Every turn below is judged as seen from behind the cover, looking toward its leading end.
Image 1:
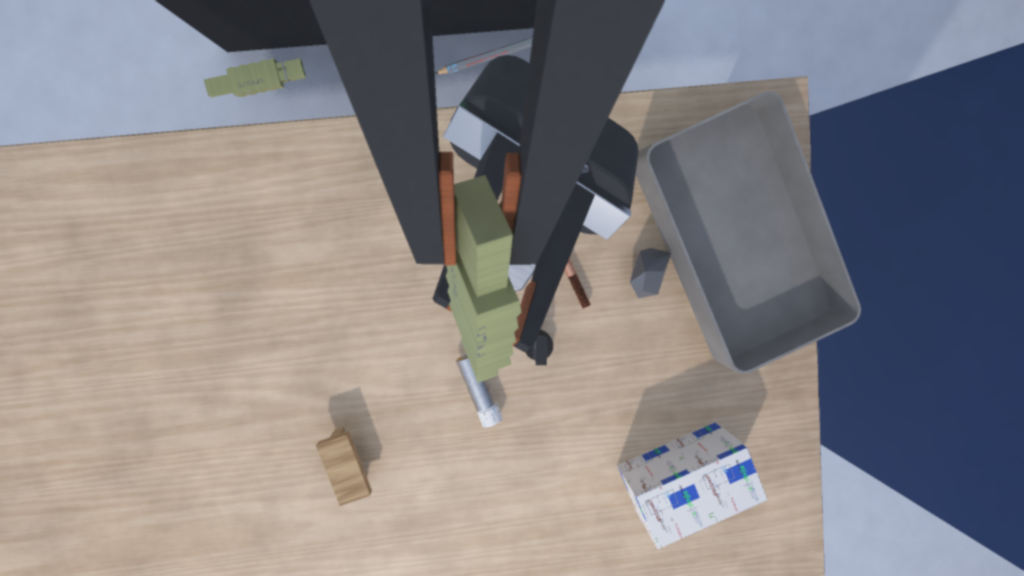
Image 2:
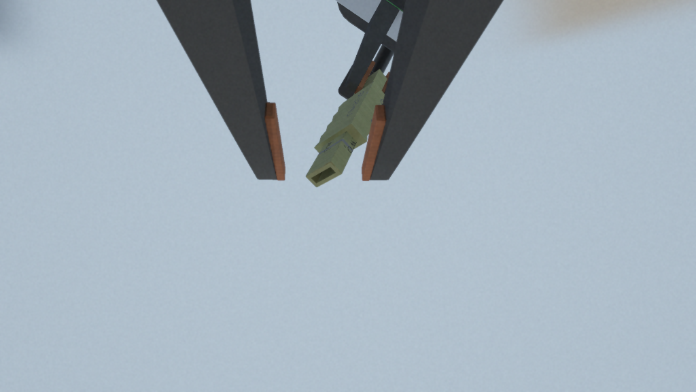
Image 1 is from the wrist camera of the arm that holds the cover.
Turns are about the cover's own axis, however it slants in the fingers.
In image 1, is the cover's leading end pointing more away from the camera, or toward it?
away
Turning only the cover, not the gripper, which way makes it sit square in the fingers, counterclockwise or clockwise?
clockwise
